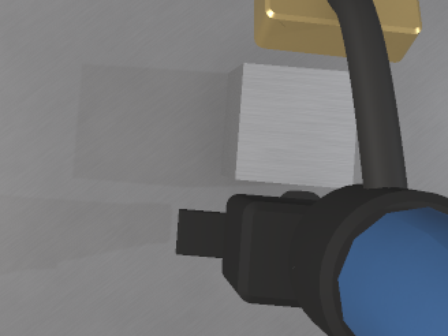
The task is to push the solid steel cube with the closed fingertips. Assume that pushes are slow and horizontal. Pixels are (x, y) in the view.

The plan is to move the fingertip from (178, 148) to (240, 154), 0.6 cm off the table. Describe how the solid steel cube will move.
It slides, and turns counterclockwise by about 10° (seen from above).
